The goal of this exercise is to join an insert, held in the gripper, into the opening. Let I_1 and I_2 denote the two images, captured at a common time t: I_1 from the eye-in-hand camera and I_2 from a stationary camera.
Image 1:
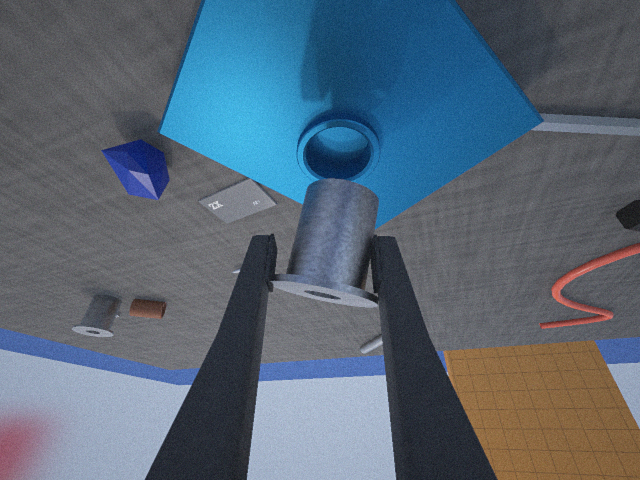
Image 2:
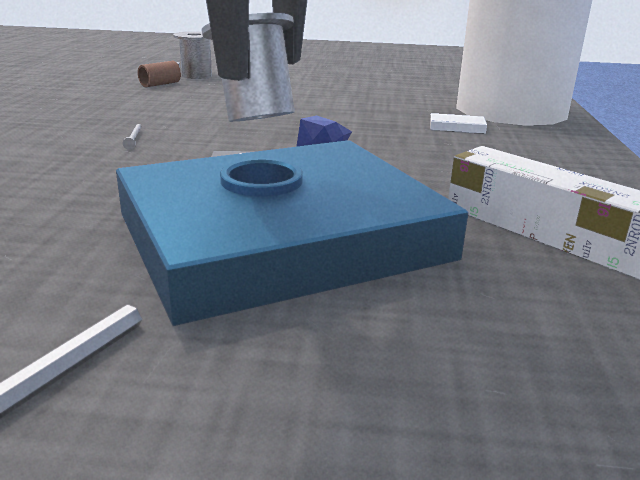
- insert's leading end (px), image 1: (342, 198)
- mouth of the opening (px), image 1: (338, 157)
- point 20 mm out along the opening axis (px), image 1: (339, 195)
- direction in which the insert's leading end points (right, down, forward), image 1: [0.20, -0.93, 0.29]
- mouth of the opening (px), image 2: (261, 171)
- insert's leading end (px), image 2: (261, 116)
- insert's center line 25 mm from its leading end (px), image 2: (251, 48)
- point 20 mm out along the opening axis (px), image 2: (260, 121)
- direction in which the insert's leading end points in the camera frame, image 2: [0.14, 0.98, 0.15]
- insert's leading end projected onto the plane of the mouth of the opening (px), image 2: (262, 172)
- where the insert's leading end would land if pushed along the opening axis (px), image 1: (340, 155)
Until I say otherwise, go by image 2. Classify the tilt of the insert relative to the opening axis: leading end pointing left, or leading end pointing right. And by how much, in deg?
right, 8°
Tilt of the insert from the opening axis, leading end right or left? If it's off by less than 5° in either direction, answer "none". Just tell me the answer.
right
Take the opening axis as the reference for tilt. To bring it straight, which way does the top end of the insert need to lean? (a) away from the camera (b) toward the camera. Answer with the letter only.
b
